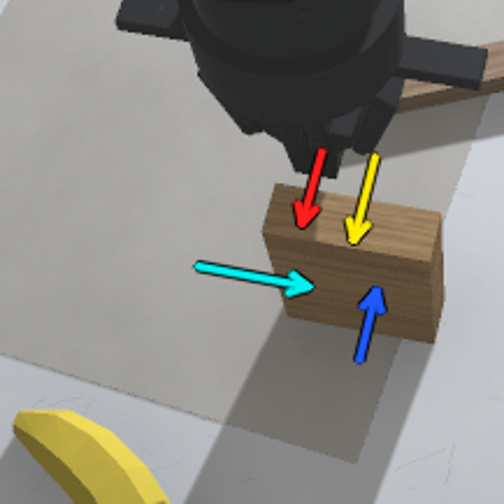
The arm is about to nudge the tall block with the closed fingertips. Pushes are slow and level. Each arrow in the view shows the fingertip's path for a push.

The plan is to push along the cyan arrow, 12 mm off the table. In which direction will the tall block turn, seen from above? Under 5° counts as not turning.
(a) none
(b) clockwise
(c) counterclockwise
a
